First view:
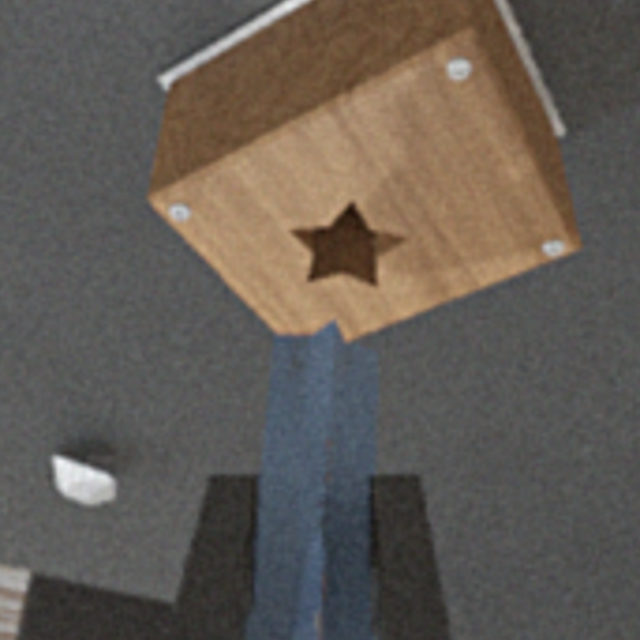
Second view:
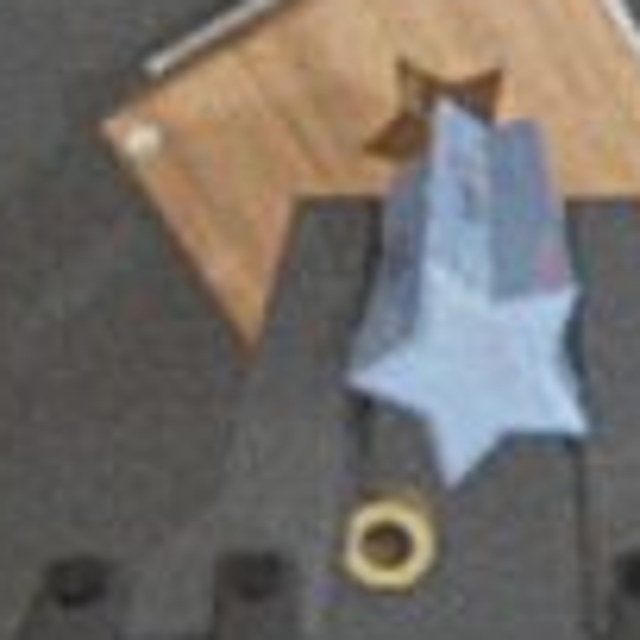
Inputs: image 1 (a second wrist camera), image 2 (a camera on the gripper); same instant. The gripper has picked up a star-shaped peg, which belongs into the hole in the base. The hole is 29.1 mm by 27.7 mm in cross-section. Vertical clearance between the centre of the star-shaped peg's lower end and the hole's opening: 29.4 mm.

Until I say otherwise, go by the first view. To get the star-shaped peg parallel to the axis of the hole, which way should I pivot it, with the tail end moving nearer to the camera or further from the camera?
nearer
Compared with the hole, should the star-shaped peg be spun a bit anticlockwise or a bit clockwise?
anticlockwise
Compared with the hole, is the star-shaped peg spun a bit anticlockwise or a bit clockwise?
clockwise
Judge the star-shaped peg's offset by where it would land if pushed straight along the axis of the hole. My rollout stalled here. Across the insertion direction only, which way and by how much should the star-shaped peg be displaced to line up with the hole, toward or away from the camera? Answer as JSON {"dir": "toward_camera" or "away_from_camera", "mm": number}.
{"dir": "toward_camera", "mm": 2.3}
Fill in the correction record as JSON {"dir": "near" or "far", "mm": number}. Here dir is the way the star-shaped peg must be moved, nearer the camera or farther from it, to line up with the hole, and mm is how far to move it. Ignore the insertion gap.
{"dir": "near", "mm": 2.3}
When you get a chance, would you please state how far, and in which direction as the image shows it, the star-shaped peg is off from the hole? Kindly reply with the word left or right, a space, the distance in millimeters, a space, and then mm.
left 5.3 mm
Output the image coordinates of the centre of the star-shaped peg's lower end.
(323, 348)
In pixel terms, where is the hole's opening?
(346, 249)
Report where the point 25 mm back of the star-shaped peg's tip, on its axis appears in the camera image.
(317, 443)
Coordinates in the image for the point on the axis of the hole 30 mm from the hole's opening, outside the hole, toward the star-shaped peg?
(346, 344)
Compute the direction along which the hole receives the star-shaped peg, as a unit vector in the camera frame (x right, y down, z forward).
[0.00, -0.81, 0.58]
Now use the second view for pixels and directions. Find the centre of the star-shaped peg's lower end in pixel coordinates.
(472, 169)
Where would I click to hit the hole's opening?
(445, 132)
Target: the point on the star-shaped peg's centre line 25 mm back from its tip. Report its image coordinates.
(473, 217)
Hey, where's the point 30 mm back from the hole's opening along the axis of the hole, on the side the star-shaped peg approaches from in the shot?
(435, 185)
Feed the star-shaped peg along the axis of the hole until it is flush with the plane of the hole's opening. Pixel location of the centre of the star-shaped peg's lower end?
(477, 119)
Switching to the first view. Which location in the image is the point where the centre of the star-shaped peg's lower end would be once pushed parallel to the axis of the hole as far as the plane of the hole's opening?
(324, 256)
